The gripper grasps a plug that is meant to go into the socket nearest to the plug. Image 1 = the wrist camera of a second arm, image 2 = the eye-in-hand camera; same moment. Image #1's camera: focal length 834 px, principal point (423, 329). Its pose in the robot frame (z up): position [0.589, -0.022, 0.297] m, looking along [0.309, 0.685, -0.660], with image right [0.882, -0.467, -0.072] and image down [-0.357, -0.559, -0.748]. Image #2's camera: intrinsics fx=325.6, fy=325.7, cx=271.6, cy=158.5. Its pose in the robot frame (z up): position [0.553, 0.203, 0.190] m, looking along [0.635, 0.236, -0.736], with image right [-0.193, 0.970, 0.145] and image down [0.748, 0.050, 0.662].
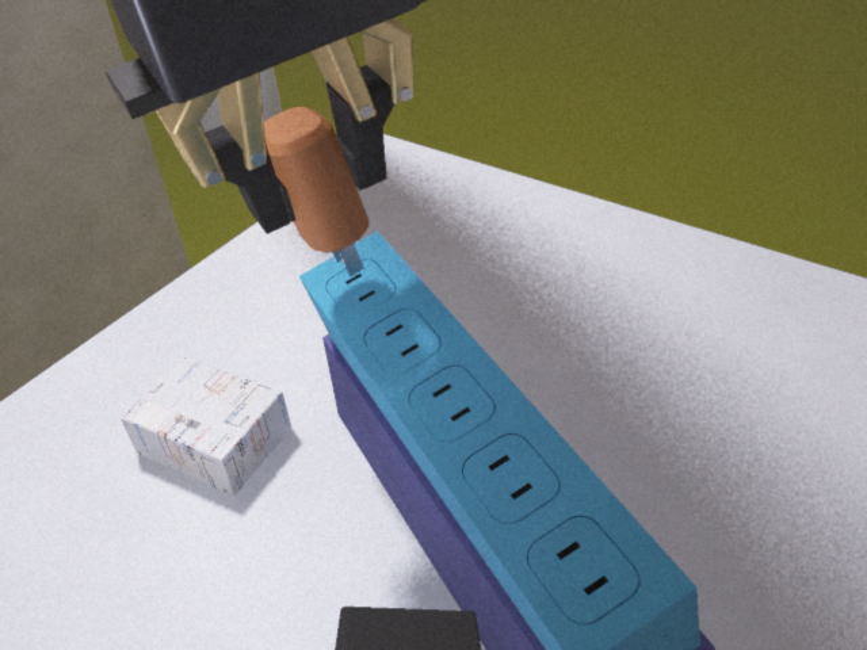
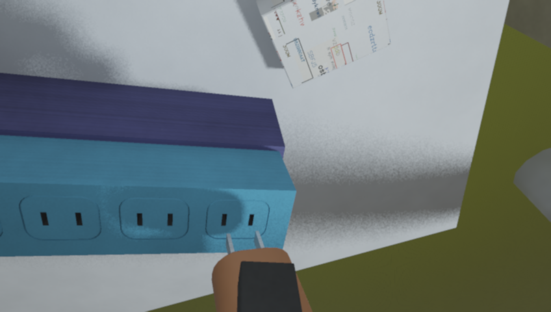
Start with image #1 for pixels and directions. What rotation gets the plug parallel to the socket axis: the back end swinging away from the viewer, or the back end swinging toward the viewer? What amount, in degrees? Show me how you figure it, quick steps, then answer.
Tip at (350, 265)
50 mm back along its center line: (302, 154)
If it were straight, that would be at (303, 162)
The difference has a component of 8.3 px away from the viewer
At about 1.56 px/mm, that's 8.3 / 1.56 = 5.3 mm
Its back end leans asin(5.3 / 50) = 6° that way, so its tip points toward the viewer
Answer: Toward, 6 degrees

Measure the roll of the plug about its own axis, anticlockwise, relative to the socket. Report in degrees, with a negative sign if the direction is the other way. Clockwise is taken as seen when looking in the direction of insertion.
2
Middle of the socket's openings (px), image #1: (360, 287)
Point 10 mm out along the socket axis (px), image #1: (352, 269)
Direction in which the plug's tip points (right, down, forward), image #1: [0.28, 0.72, 0.63]
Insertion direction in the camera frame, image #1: [0.26, 0.65, 0.71]
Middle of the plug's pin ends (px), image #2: (242, 236)
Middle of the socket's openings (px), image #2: (237, 220)
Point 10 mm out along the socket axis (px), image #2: (239, 234)
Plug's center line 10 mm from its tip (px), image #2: (246, 254)
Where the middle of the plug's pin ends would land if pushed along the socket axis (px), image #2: (239, 220)
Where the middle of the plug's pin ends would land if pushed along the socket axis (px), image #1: (359, 286)

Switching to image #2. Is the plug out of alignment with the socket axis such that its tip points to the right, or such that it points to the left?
Left

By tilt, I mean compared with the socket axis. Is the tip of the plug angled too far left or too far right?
Too far left
